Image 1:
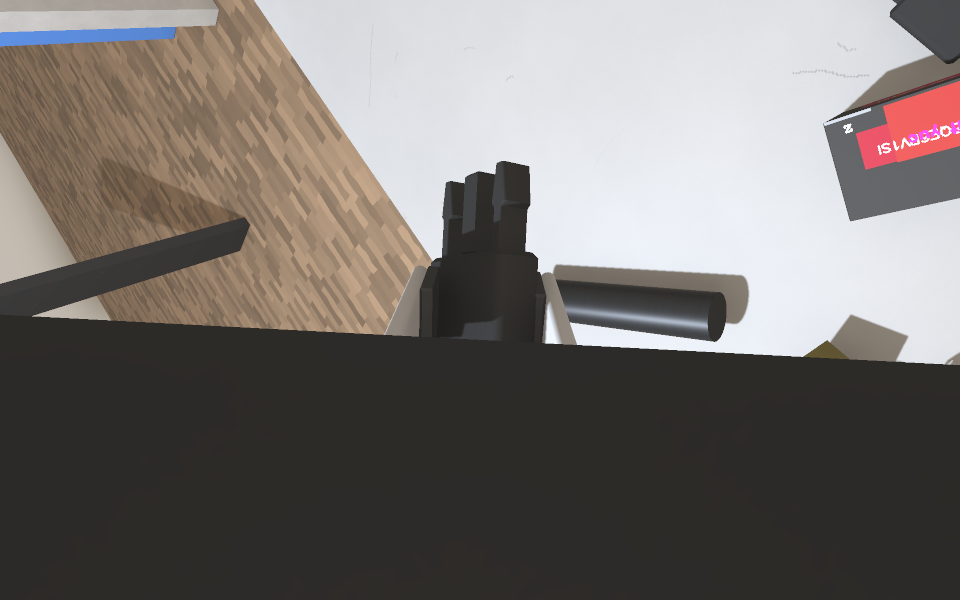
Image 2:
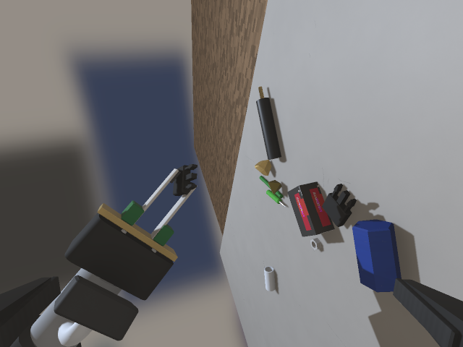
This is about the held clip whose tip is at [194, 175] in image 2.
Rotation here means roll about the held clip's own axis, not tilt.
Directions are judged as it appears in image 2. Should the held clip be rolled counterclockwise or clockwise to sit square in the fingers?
clockwise
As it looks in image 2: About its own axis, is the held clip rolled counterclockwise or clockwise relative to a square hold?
counterclockwise
